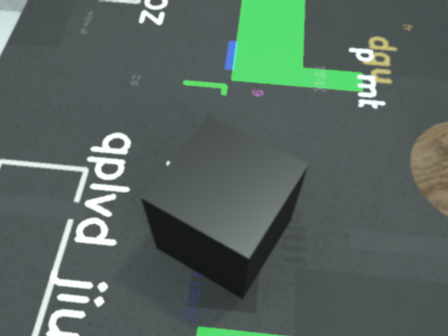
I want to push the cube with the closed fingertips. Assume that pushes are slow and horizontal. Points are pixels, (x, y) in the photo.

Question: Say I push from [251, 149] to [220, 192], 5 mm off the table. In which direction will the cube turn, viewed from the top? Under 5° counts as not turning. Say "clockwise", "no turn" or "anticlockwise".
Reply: anticlockwise
